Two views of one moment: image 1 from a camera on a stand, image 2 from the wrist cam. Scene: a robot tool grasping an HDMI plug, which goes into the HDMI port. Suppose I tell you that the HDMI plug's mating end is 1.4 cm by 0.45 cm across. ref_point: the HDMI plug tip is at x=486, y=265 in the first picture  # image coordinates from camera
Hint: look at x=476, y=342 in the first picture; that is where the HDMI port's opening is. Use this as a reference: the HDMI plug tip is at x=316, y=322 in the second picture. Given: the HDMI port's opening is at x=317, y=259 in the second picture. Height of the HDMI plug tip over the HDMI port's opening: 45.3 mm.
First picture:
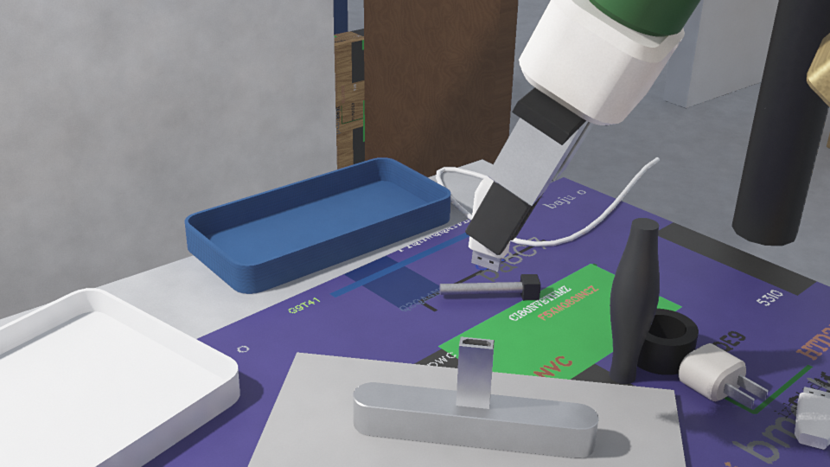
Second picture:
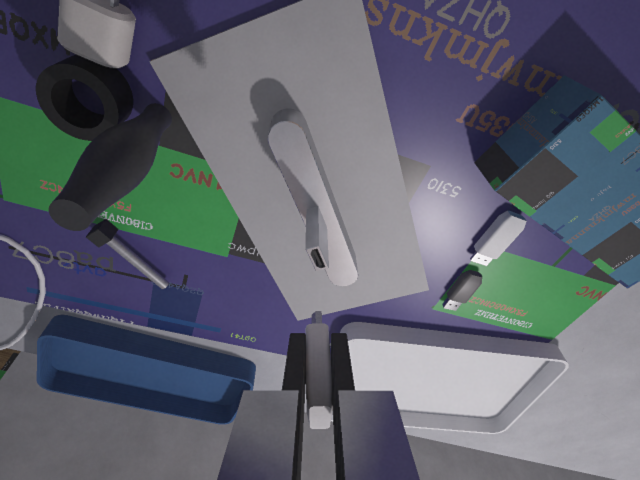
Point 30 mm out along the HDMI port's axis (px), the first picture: x=479, y=291
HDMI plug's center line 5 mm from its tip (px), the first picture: x=487, y=256
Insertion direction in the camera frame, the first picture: [-0.02, 0.88, 0.48]
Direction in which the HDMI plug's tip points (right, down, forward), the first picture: [-0.07, 0.85, 0.52]
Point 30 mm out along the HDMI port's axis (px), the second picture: x=317, y=300
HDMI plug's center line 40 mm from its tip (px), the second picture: x=319, y=404
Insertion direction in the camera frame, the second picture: [-0.01, -0.61, 0.79]
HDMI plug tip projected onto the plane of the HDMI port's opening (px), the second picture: x=316, y=255
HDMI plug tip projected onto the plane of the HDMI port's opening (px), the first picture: x=481, y=342
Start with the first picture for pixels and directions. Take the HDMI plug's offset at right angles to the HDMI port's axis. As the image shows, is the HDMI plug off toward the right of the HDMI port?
Yes
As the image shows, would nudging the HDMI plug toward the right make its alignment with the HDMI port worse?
Yes
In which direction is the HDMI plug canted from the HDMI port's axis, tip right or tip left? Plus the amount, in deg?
Left, 3°
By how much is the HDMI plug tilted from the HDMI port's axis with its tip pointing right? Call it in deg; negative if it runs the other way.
-3
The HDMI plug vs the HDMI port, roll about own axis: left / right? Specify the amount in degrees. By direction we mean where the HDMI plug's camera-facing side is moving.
Left, 19°
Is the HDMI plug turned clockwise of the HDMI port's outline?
Yes.
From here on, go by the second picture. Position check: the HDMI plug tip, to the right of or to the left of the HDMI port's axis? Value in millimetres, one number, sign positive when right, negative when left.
-0.7
